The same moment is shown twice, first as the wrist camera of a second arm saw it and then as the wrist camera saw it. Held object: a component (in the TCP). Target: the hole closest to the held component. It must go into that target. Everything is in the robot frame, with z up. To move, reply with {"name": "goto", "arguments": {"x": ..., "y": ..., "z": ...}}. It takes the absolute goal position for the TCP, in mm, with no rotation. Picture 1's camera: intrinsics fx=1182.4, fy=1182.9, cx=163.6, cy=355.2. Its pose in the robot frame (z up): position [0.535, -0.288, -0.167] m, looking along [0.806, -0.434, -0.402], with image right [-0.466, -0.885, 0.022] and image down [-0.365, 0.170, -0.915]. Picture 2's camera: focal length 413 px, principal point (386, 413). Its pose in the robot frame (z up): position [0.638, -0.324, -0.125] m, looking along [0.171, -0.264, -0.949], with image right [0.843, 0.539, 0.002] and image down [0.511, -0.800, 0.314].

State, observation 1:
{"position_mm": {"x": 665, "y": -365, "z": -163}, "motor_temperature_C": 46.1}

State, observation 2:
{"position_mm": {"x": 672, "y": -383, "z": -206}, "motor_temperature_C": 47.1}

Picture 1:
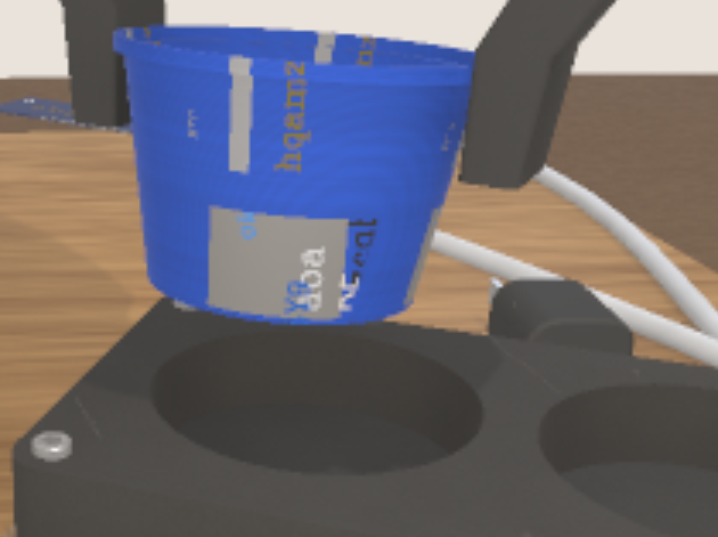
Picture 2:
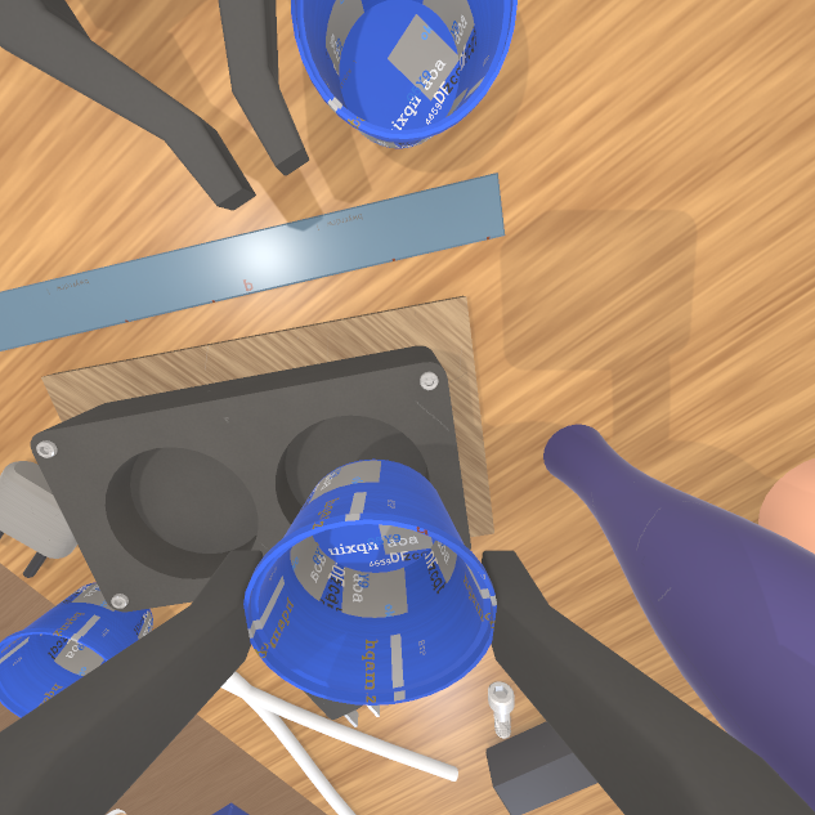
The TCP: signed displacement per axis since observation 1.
{"x": 7, "y": -18, "z": -43}

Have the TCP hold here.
{"name": "goto", "arguments": {"x": 672, "y": -383, "z": -206}}

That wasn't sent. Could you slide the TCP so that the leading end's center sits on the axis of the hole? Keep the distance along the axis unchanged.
{"name": "goto", "arguments": {"x": 665, "y": -386, "z": -206}}
